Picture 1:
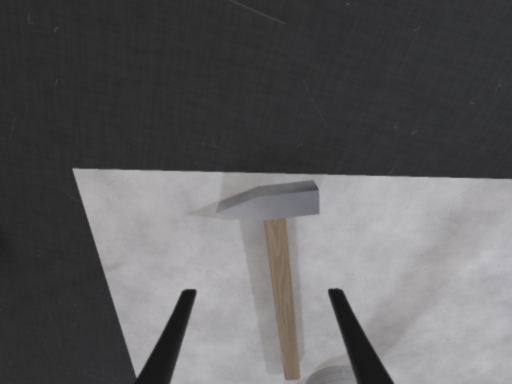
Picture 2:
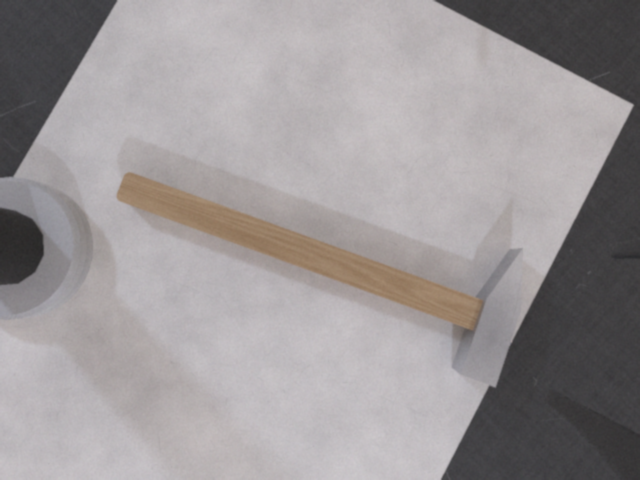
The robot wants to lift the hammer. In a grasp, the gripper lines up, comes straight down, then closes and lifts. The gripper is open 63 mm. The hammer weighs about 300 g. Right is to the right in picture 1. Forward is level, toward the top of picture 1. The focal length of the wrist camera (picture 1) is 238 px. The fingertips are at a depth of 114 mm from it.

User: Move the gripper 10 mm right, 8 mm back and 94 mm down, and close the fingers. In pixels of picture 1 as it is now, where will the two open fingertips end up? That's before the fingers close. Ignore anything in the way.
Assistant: [236, 212] and [310, 211]

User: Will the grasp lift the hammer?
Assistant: No

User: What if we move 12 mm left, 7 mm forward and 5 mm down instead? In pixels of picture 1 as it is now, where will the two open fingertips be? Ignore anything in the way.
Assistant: [174, 272] and [303, 271]

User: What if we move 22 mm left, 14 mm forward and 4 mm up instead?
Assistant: [141, 274] and [283, 273]

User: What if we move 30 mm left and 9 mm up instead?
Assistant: [125, 307] and [266, 306]

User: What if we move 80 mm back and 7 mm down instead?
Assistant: [211, 375] and [309, 375]

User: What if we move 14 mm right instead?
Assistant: [226, 291] and [358, 291]

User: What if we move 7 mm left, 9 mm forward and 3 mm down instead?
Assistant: [180, 272] and [313, 271]

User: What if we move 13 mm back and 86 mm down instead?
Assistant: [223, 221] and [298, 220]

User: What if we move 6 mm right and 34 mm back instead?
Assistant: [215, 338] and [332, 338]
